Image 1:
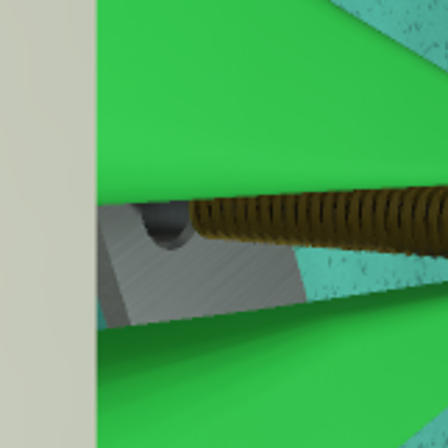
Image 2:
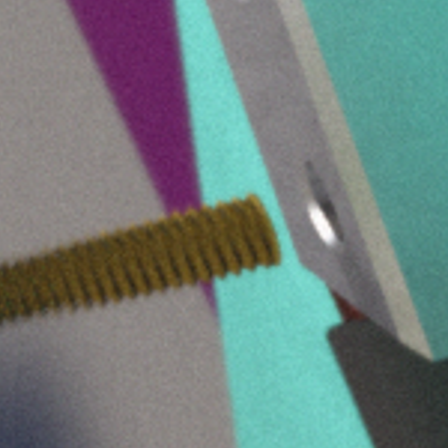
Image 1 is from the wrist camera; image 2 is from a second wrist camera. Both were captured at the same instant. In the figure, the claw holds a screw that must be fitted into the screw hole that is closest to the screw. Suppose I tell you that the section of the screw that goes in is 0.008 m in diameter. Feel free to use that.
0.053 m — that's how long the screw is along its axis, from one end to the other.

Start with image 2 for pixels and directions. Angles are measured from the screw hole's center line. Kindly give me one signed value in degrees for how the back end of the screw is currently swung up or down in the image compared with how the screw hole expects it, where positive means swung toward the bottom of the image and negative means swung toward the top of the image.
-2°
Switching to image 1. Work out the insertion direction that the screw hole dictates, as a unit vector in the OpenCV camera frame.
[-0.93, 0.00, 0.38]
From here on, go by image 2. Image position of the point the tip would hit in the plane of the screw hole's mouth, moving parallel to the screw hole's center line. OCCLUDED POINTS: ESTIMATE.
(325, 211)
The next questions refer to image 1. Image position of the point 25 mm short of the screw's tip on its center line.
(406, 217)
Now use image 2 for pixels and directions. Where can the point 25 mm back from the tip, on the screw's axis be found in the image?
(32, 287)
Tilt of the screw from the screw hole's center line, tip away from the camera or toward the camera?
away
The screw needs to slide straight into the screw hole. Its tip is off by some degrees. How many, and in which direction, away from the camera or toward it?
2 degrees, away from the camera.
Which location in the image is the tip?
(266, 228)
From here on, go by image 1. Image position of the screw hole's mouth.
(172, 202)
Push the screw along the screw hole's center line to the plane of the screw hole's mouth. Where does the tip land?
(163, 202)
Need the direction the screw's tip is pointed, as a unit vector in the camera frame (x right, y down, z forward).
[-0.93, -0.05, 0.38]
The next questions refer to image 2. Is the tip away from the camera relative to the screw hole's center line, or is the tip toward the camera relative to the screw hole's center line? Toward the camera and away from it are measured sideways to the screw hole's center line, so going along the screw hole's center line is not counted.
toward
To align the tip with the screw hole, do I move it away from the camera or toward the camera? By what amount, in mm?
away, 1.1 mm
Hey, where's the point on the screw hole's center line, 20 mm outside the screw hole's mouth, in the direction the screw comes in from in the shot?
(132, 257)
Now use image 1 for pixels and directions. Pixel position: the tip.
(209, 203)
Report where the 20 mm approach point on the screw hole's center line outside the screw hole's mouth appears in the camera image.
(323, 205)
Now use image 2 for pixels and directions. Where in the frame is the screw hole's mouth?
(318, 203)
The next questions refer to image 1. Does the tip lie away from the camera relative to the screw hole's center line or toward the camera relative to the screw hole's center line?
toward
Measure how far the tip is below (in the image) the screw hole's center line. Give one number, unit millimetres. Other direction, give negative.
0.0
